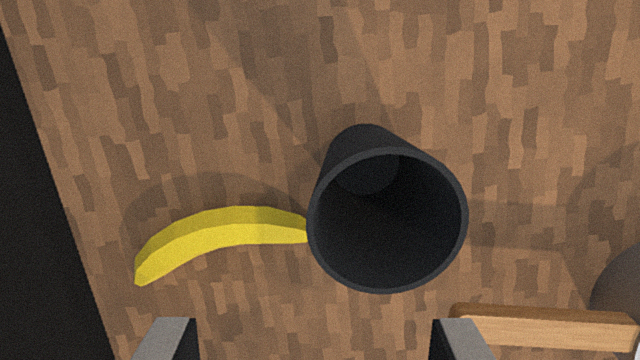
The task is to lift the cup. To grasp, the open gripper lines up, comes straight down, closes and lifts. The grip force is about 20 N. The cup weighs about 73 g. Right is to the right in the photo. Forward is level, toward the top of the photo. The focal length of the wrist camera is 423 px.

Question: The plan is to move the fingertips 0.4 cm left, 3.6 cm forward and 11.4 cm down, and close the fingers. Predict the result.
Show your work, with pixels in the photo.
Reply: Open fingertips: [244, 132] and [371, 133]
Their height above the table: 7.5 cm
Way in: a finger hits the cup at [379, 155].
Answer: A finger hits the cup on the way in.

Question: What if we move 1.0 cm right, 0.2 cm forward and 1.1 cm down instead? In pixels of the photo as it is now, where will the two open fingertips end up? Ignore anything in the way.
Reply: [241, 318] and [452, 319]

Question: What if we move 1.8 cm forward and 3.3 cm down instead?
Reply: [220, 237] and [410, 238]

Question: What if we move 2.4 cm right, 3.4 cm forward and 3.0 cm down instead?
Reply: [287, 198] and [487, 200]

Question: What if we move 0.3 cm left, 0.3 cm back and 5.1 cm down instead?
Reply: [226, 263] and [389, 264]

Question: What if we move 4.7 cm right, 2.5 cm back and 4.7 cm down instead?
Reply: [351, 314] and [508, 315]

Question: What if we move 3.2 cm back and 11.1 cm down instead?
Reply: [257, 251] and [373, 252]
